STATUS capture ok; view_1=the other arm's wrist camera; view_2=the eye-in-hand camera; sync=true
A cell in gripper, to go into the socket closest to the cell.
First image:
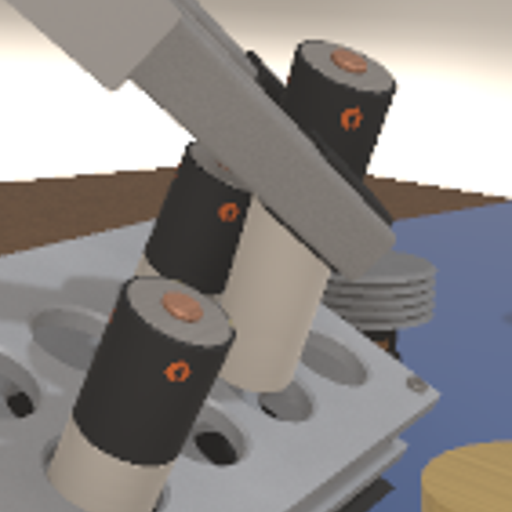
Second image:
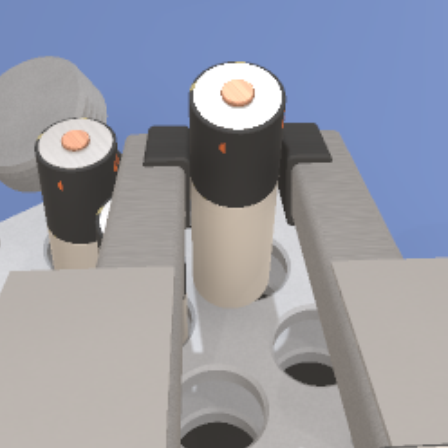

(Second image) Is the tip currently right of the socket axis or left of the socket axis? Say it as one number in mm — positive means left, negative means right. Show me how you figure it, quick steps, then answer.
Tip at x=230, y=274, socket at x=245, y=265
Gap along the axis ≈ 1.9 mm
Pushed straight in, it lands at x=230, y=279
Its miss has a component of 14.4 px left
Scale that way ≈ 4.11 px/mm
Offset = 14.4 / 4.11 = 3.5 mm
=> 3.5
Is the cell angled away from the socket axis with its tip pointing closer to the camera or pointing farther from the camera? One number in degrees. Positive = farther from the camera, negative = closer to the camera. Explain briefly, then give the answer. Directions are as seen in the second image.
If it were straight, the cell would be seen about 39° from end-on
It's seen about 30° from end-on
Its back end leans 39 - 30 = 9° closer to the camera, so its tip points farther from the camera
=> 9
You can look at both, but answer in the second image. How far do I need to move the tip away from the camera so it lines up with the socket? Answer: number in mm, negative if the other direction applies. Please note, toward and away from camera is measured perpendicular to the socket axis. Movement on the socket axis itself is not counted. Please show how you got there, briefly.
The second image: tip at x=230, y=274, socket at x=245, y=265
The first image: tip at x=249, y=366, socket at x=270, y=387
Let g be the gap along the axis, d the offset away from the second image's camera, and s the offset to the right in the second image
s ≈ -3.5 mm
In the second image it looks -2.3 mm out along the axis: 0.64 g + 0.77 d + 0.01 s = -2.3
In the first image it looks -5.8 mm across the axis (right is positive): 0.82 d + 0.58 s = -5.8
Solving: g = 2.0 mm, d = -4.6 mm
=> 4.6
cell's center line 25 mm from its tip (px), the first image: x=282, y=264
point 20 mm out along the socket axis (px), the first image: x=310, y=310
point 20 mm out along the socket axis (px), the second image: x=247, y=208
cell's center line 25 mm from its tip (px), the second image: x=233, y=215
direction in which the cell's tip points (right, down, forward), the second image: [-0.05, 0.68, 0.73]
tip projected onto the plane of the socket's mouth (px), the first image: x=246, y=373
